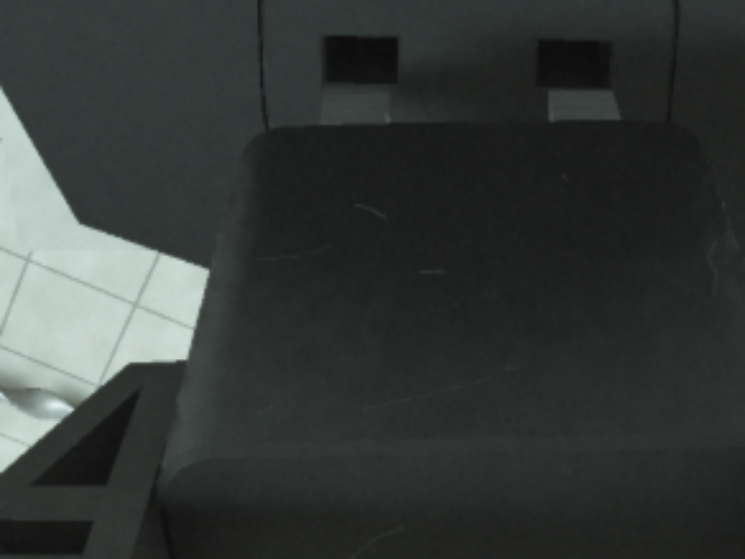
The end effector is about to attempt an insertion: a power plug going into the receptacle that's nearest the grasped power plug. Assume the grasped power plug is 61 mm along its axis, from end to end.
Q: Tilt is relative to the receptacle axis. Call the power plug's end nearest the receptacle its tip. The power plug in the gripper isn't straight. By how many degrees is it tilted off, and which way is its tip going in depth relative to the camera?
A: 3°, tip toward the camera
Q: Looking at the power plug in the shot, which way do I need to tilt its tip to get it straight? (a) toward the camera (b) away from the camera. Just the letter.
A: b
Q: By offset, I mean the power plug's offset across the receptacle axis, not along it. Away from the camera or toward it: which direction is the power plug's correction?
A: Toward the camera.
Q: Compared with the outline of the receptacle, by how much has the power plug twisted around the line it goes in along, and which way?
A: Anticlockwise, 2°.
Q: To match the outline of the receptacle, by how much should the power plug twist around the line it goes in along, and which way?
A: Clockwise, 2°.
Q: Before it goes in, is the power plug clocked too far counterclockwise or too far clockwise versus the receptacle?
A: counterclockwise
